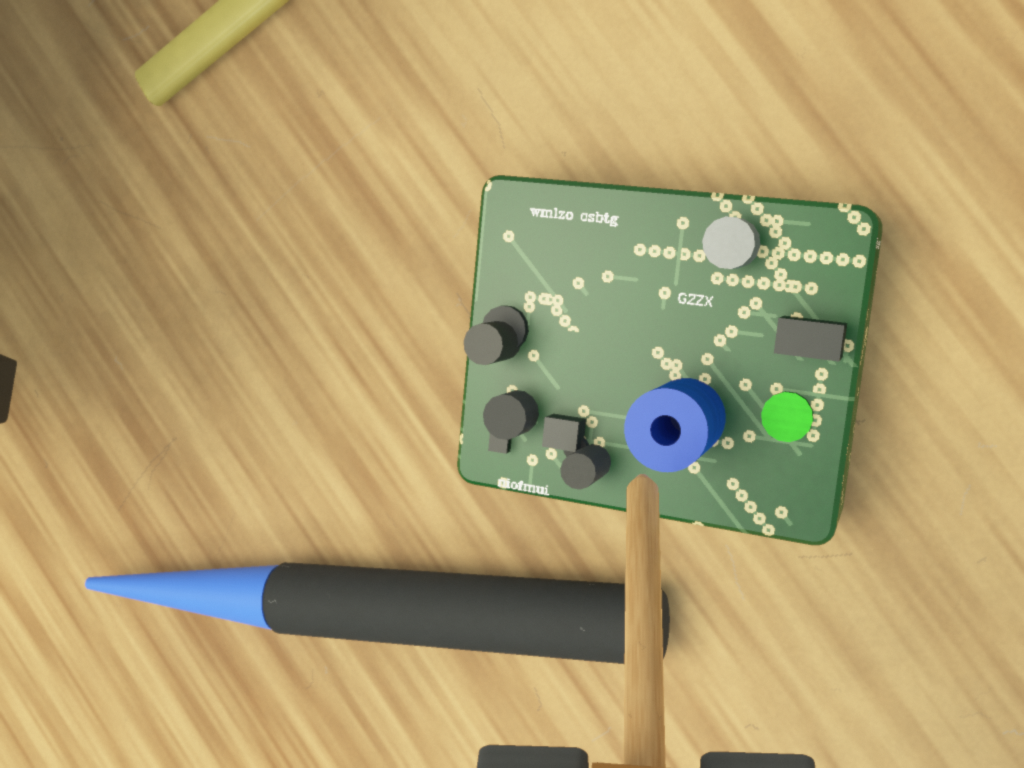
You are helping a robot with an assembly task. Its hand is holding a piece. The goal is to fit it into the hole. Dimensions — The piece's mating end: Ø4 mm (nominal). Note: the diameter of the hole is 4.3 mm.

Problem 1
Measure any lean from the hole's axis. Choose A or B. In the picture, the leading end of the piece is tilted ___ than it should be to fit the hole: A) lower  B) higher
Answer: B
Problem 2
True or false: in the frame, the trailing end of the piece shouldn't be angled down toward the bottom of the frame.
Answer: True
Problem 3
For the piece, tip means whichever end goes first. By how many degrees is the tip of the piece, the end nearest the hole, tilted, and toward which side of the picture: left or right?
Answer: 12° to the left
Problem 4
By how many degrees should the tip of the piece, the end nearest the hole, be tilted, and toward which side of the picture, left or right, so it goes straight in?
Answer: 12° to the right
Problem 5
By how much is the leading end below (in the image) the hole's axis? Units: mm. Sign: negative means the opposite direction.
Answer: +5
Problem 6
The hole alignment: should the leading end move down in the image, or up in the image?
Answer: Up
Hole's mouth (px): (665, 430)
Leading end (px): (642, 478)
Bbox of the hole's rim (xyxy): [650, 414, 681, 446]
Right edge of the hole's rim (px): (681, 431)
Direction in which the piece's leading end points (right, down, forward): [0.10, -0.54, 0.83]
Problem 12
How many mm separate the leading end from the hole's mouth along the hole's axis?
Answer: Unclear from nearly end-on: probably 5 to 22 mm. A side view would settle it.
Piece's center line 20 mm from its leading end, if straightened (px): (601, 511)
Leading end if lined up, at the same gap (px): (645, 443)
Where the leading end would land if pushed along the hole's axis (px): (662, 463)
